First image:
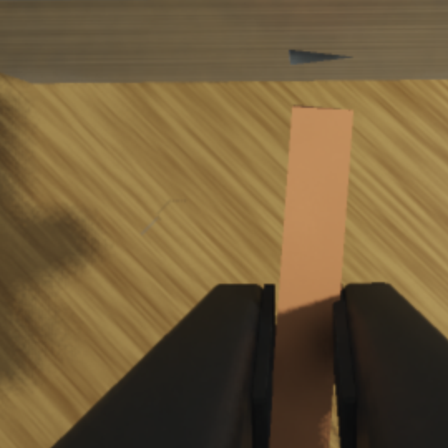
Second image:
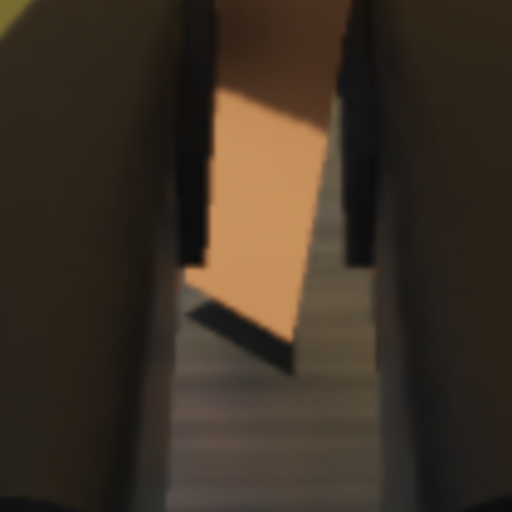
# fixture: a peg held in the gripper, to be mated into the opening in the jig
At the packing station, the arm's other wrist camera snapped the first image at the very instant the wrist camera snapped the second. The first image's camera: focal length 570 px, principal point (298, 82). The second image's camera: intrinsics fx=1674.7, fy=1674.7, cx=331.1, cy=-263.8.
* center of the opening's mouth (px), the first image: (311, 57)
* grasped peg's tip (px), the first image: (313, 107)
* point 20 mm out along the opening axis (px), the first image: (313, 194)
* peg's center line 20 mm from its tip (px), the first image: (303, 243)
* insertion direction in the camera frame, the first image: [-0.01, -0.99, 0.16]
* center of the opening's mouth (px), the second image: (258, 314)
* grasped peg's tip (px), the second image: (255, 283)
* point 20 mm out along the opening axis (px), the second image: (256, 217)
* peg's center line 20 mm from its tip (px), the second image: (275, 141)
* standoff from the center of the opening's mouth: 7.5 mm
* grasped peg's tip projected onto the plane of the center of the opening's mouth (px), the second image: (256, 316)
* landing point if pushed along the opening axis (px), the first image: (312, 57)

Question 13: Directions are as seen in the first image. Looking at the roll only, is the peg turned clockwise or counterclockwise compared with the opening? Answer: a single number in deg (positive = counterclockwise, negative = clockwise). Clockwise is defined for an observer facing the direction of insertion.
-0.2

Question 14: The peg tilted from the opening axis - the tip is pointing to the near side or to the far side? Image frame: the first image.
near side

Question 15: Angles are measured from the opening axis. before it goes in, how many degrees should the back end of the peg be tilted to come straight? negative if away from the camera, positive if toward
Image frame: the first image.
+8.6°

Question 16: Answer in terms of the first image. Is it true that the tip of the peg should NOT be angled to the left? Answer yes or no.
no

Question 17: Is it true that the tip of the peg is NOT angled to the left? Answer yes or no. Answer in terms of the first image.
yes
